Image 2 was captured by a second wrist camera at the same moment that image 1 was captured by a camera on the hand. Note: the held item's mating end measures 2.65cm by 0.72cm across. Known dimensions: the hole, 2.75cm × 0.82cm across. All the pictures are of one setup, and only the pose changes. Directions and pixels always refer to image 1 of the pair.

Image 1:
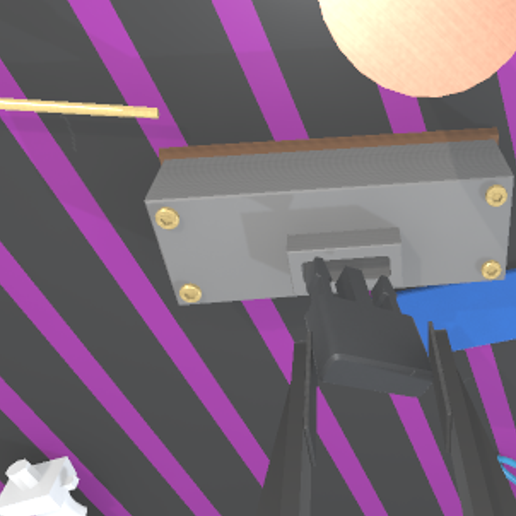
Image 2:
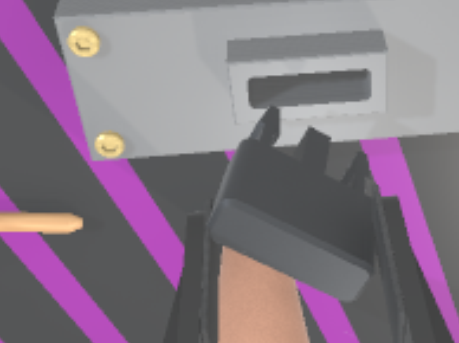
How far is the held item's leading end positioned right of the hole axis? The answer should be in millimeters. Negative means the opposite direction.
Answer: 0.3

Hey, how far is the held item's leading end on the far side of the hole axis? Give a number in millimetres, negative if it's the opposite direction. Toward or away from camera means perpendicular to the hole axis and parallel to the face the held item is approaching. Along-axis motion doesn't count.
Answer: -5.9

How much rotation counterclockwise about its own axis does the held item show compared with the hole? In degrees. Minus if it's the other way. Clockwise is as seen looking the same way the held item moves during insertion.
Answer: -31

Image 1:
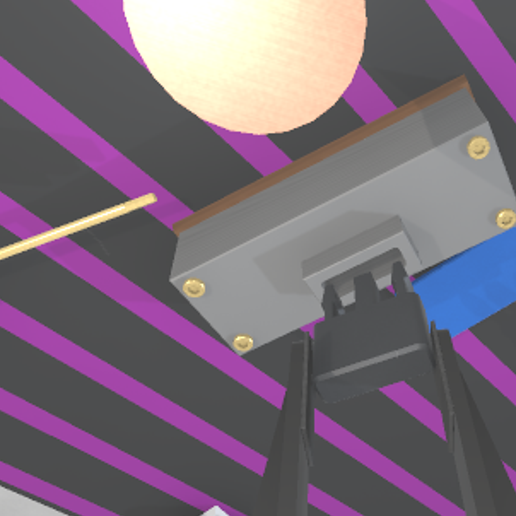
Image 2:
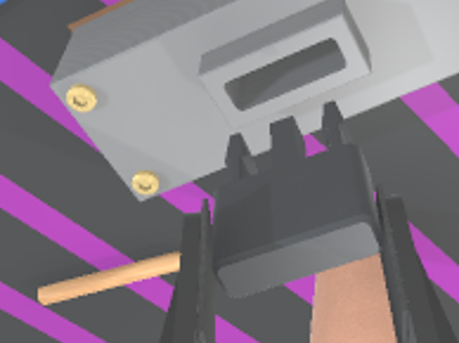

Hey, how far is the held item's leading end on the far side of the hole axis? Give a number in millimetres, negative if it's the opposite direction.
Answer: -6.0

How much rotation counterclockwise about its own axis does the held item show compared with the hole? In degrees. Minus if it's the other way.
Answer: -6
